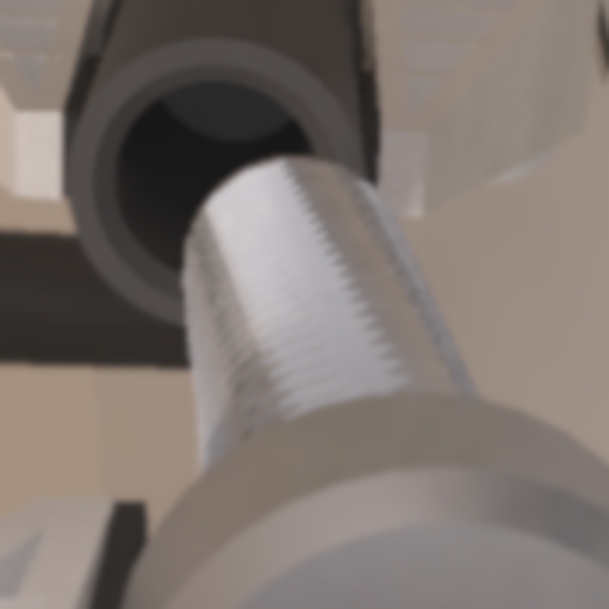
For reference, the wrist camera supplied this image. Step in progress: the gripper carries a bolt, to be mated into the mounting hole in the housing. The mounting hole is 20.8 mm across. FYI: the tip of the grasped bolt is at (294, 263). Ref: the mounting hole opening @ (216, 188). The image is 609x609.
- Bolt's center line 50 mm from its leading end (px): (345, 449)
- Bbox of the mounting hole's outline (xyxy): [113, 85, 320, 287]
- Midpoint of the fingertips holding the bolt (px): (411, 563)
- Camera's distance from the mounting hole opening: 22.7 cm
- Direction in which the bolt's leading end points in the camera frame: [-0.12, -0.39, 0.91]
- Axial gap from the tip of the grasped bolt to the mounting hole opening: 28 mm
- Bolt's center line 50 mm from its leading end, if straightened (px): (292, 483)
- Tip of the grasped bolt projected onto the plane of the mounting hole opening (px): (295, 179)
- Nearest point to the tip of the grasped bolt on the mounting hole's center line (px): (205, 273)

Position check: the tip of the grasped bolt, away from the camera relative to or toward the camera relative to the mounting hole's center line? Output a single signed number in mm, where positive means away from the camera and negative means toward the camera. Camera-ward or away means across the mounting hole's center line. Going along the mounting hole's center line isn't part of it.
-2

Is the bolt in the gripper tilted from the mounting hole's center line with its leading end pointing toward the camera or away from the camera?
Away
